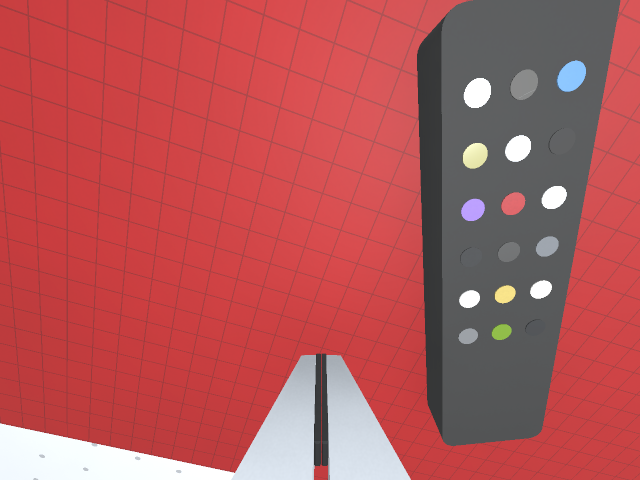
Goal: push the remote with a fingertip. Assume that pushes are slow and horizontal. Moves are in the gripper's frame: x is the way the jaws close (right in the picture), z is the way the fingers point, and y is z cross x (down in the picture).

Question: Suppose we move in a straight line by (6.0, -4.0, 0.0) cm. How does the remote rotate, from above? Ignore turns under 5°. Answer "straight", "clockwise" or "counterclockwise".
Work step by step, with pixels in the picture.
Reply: The push goes from (321, 362) to (486, 277).
In the picture, it goes mostly right.
The center of mass is at (489, 272). Projected to the push's height, it's at (494, 276).
The push's line passes through the center of mass.
Pushing right, through the center of mass, slides it with almost no turn.
Answer: straight

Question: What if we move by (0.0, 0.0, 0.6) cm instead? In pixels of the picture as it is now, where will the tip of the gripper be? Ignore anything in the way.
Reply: (321, 352)
